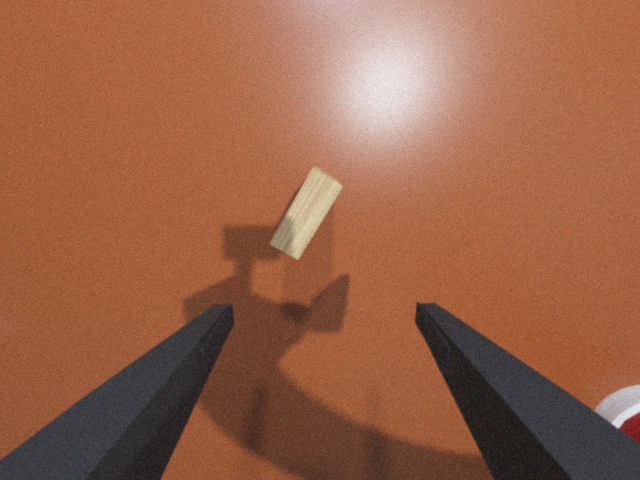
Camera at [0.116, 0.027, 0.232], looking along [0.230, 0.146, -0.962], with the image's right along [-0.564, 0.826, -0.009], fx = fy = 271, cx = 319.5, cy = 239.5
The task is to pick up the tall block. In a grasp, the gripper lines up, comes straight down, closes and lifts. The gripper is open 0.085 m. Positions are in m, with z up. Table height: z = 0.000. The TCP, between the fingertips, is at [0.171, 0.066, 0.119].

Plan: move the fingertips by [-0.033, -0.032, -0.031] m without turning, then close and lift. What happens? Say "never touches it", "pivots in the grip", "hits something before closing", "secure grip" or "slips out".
never touches it
